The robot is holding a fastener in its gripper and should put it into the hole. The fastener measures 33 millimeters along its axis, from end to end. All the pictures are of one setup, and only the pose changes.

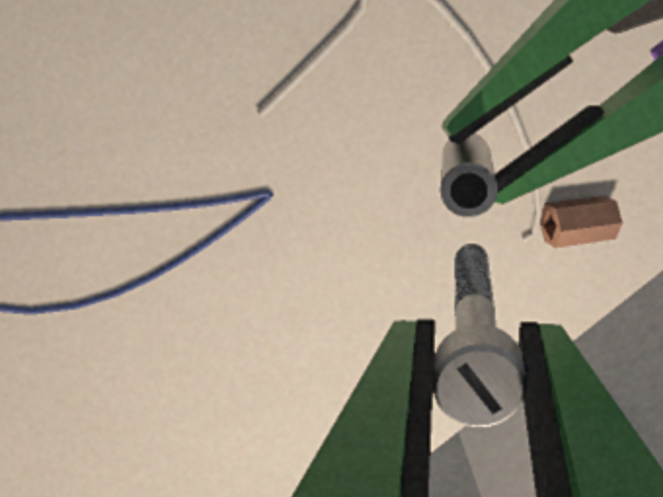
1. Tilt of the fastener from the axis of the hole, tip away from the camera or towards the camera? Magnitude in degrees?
0 degrees
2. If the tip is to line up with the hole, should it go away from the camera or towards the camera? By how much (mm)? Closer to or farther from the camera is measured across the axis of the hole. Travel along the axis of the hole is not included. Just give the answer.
3.7 mm towards
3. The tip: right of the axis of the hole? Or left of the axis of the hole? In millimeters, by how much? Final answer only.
0.3 mm left
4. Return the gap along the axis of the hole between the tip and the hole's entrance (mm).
20.4

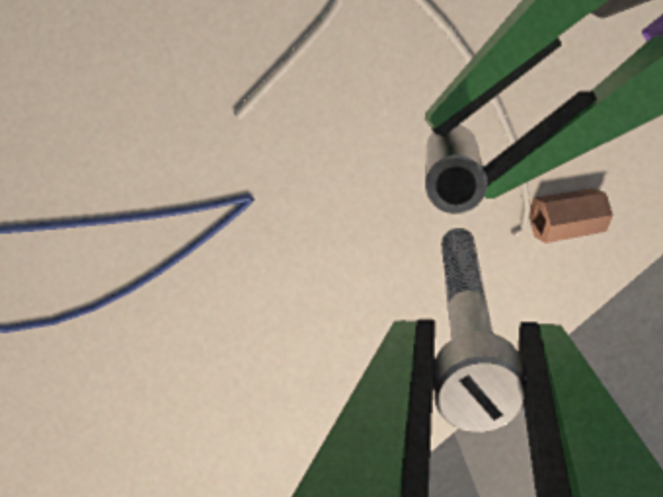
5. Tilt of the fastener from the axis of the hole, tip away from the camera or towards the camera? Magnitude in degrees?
6 degrees towards
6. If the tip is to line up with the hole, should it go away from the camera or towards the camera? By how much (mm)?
4.5 mm towards
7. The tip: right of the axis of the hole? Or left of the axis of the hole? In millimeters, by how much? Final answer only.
0.6 mm left
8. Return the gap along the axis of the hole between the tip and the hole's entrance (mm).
12.7

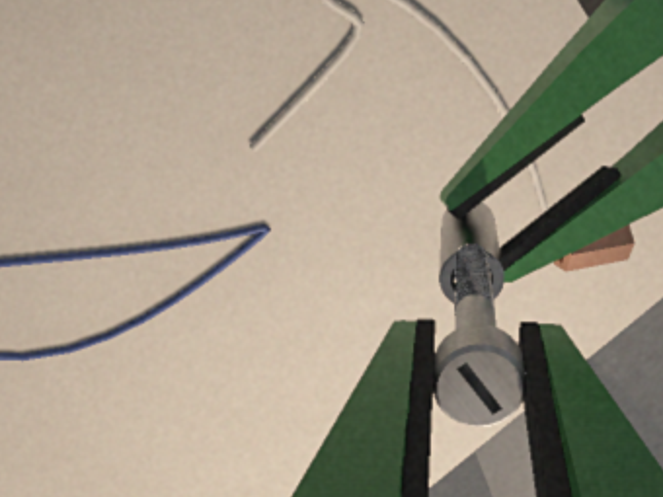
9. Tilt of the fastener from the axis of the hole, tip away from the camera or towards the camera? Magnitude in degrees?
0 degrees
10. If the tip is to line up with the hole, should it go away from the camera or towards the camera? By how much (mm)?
4.7 mm away
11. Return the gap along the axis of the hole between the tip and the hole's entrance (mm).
2.7

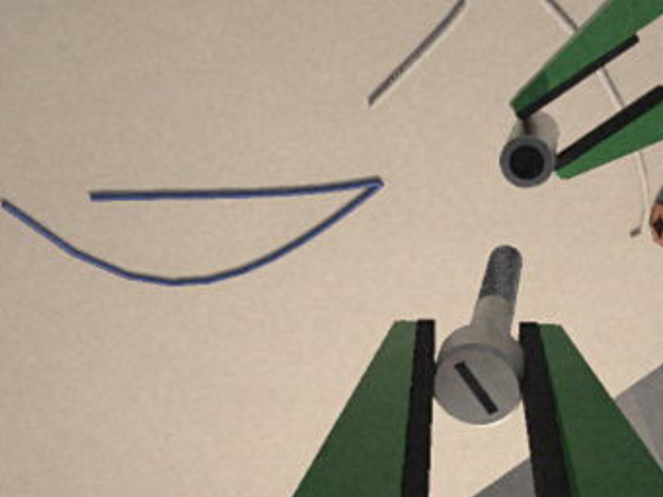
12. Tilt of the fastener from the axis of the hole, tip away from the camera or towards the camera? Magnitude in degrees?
0 degrees
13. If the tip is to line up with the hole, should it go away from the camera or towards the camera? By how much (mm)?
7.1 mm towards
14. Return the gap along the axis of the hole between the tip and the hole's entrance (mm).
27.9

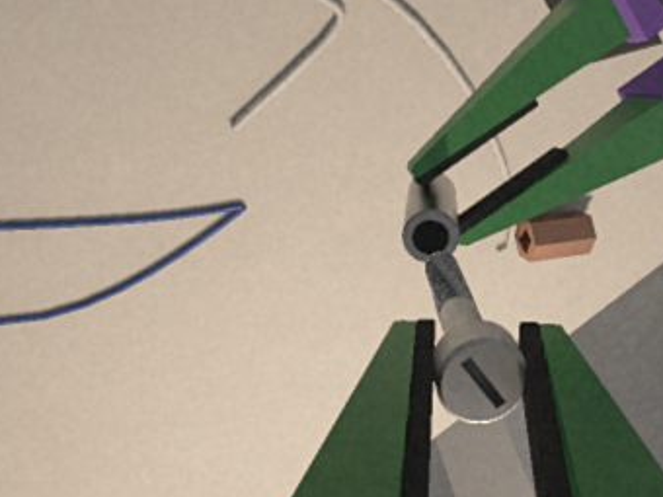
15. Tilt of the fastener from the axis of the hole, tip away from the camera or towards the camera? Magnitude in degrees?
3 degrees away
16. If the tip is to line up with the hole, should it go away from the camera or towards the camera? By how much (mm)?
2.9 mm away
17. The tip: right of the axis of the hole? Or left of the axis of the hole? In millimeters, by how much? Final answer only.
1.7 mm right
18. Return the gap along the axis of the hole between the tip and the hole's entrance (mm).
18.9

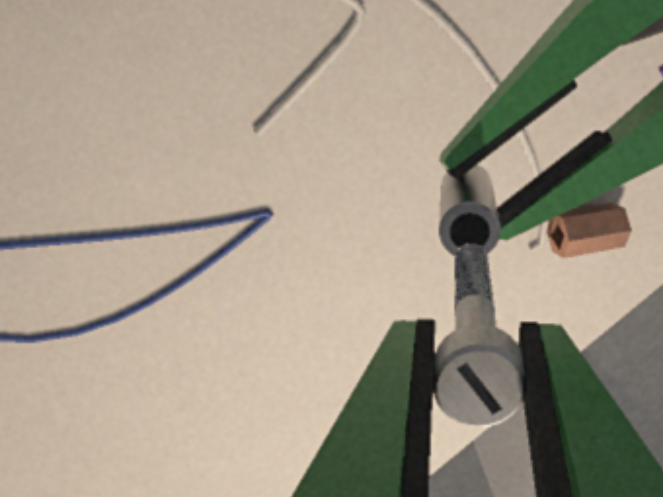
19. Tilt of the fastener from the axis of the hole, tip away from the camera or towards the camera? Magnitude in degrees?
0 degrees
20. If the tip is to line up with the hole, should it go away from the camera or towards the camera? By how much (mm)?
0.0 mm
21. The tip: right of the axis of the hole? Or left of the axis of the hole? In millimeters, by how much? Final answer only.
0.0 mm
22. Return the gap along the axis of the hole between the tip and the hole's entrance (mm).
10.6

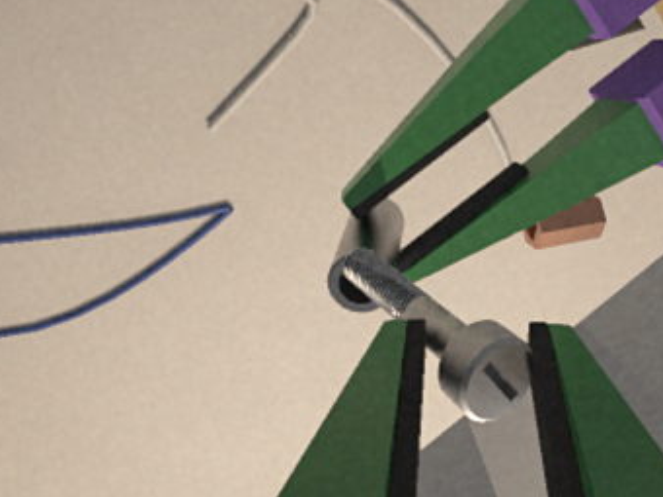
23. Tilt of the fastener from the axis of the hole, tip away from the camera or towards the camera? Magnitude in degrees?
10 degrees away
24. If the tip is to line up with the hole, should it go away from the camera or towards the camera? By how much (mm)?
5.3 mm away
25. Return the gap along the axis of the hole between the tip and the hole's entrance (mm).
4.0

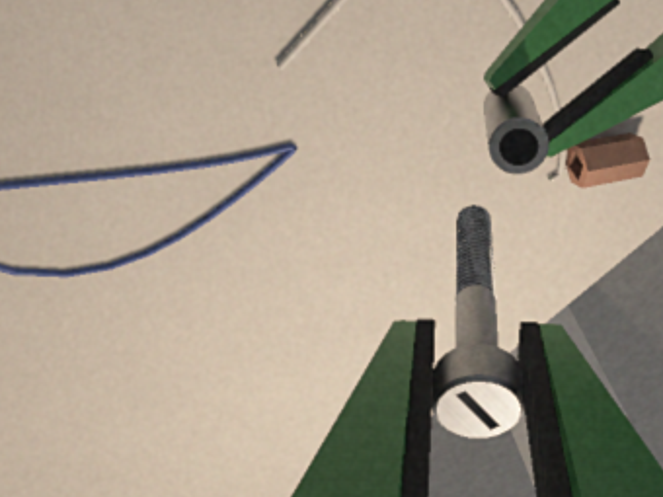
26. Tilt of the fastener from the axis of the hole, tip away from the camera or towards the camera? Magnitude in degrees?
11 degrees towards
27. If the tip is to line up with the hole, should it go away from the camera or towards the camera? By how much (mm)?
3.0 mm towards
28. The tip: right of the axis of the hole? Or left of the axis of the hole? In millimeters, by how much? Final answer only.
8.3 mm left
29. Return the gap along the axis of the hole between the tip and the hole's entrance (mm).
18.6
